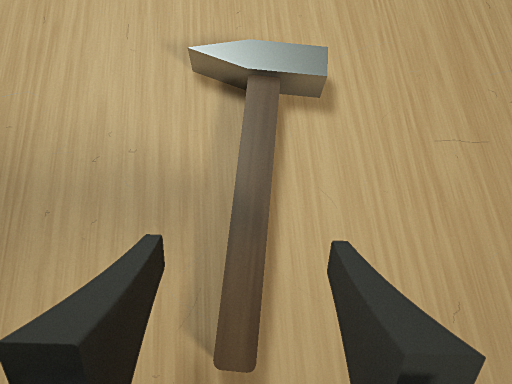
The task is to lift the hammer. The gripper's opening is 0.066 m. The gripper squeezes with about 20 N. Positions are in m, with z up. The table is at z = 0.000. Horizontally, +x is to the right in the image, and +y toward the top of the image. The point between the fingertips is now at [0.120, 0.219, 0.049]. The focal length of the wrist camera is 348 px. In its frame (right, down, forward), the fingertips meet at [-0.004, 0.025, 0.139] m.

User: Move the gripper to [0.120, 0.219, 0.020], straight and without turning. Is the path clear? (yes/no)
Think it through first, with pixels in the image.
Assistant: Path of the gripper's tip: [246, 253] to [246, 263]
Height above the table: 0.049 m to 0.020 m
Nothing is in the way.
Answer: yes

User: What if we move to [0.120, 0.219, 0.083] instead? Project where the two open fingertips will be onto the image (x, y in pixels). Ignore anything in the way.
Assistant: [139, 231] and [354, 238]

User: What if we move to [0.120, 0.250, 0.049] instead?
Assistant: [170, 179] and [324, 184]
